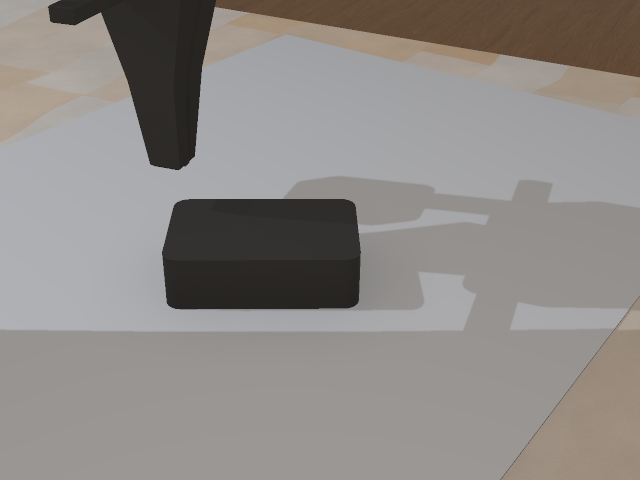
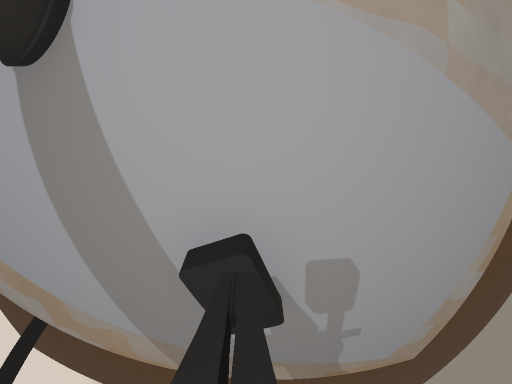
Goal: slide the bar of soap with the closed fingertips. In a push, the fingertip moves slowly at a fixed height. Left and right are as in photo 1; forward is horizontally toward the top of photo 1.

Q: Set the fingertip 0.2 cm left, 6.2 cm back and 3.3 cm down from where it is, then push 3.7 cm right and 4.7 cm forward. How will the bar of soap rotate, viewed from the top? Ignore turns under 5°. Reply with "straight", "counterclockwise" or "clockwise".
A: clockwise
